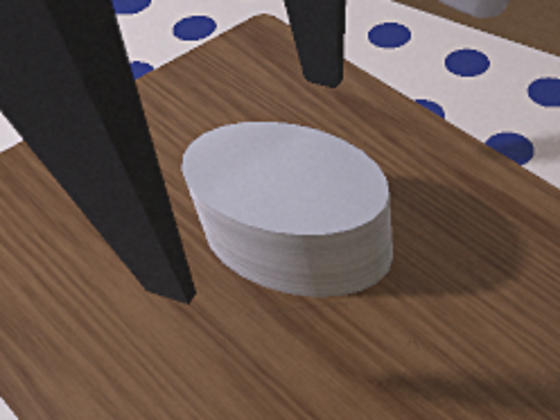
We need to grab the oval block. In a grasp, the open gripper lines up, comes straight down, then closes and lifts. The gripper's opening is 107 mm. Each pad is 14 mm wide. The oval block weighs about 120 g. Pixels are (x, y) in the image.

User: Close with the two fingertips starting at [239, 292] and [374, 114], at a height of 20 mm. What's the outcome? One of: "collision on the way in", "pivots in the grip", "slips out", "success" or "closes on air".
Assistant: success
